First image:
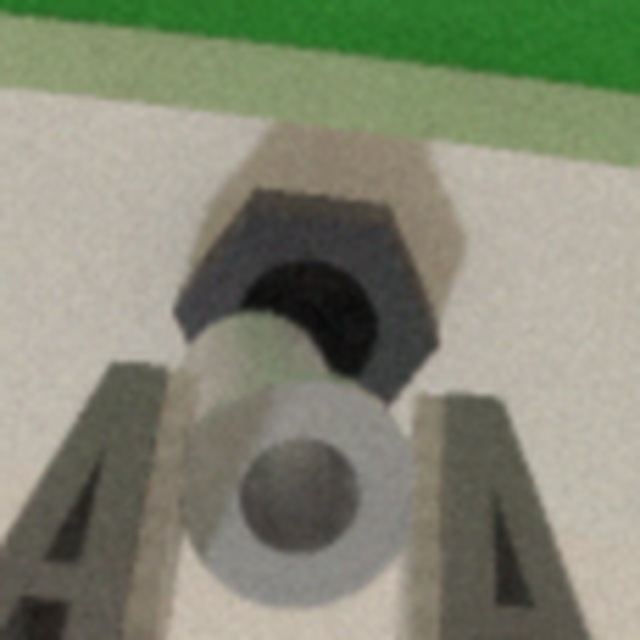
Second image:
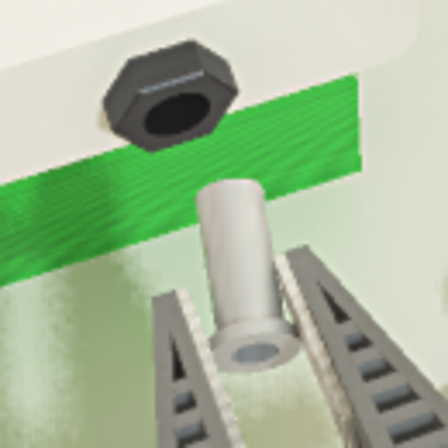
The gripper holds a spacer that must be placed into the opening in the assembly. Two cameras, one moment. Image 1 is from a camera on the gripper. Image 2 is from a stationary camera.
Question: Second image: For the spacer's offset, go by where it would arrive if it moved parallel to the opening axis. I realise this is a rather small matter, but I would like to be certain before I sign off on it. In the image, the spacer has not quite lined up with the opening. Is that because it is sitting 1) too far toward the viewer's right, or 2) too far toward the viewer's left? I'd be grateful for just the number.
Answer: 1
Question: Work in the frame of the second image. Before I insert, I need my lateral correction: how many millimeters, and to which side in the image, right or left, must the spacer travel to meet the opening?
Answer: 3 mm, left
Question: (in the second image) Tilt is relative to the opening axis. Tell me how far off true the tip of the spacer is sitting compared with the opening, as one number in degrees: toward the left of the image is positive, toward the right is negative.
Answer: -9.9°
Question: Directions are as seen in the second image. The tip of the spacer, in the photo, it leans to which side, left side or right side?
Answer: right
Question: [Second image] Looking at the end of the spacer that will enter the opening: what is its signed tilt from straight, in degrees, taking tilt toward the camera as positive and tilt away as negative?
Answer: 3.5°
